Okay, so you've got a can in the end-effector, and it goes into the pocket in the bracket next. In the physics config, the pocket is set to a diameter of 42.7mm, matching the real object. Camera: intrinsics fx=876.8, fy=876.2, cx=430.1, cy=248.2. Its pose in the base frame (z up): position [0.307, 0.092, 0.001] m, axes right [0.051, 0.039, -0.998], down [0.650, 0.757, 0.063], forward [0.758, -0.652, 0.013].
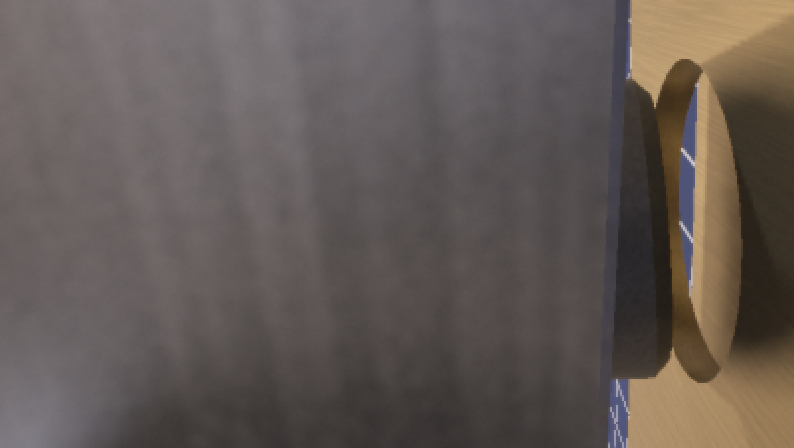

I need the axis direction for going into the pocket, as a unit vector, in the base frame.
[0.00, 0.00, -1.00]
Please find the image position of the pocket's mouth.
[685, 221]
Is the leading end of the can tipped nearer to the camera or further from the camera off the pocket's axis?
nearer
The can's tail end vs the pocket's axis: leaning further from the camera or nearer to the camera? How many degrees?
further, 10 degrees
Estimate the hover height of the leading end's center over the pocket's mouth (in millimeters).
4.1 mm
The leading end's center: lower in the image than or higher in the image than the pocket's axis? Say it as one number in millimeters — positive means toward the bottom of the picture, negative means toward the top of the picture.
+0.5
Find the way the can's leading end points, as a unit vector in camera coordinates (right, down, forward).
[0.98, -0.07, -0.18]
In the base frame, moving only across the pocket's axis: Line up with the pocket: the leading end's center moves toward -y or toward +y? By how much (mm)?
-y, 0.8 mm
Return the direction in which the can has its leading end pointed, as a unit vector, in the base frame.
[-0.13, 0.10, -0.99]
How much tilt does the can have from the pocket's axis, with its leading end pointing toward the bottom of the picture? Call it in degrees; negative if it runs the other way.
-1
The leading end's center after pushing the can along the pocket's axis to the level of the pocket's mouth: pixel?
[687, 225]
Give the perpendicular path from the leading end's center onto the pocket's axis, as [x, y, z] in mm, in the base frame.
[0.2, -0.8, 0.0]
